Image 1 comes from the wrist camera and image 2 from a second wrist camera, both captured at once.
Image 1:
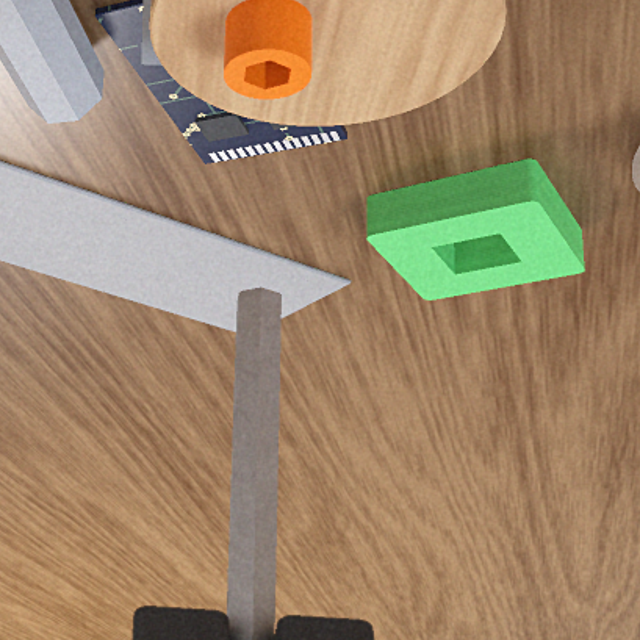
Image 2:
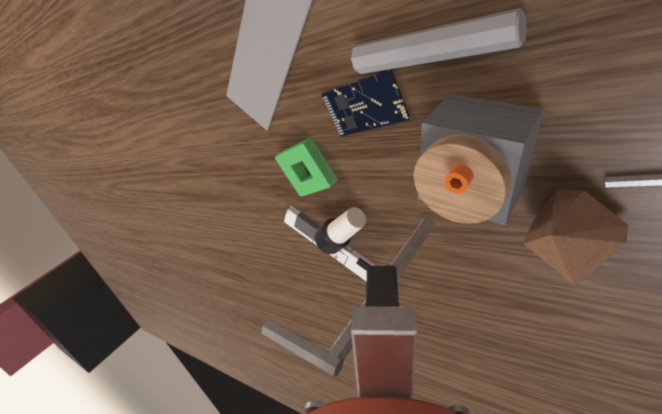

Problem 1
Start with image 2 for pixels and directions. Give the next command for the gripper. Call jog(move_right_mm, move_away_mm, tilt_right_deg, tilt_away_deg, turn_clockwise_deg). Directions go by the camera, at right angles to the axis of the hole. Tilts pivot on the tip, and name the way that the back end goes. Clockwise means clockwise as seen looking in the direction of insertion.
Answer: jog(0.0, 0.3, 0, 0, 0)
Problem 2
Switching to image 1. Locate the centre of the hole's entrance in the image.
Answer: (267, 75)
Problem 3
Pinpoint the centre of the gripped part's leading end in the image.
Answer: (259, 296)
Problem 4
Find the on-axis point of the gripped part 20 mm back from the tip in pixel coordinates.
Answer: (254, 462)
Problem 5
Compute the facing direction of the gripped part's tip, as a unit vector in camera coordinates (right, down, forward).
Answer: [0.07, -0.93, 0.36]
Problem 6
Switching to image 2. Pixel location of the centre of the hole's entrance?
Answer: (455, 183)
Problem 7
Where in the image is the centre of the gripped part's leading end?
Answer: (428, 222)
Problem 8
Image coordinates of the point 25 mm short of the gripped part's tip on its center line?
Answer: (401, 262)
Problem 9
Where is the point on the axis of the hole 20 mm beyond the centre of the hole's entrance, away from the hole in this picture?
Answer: (438, 208)
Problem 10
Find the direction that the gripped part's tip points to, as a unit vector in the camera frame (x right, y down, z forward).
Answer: [0.55, -0.56, 0.62]
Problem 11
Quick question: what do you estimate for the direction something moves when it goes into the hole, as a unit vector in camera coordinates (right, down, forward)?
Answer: [0.55, -0.56, 0.62]
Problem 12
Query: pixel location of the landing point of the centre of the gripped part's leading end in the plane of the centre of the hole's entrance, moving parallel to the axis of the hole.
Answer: (456, 183)
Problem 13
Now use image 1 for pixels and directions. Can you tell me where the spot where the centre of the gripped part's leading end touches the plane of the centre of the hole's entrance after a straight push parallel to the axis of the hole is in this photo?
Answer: (264, 74)
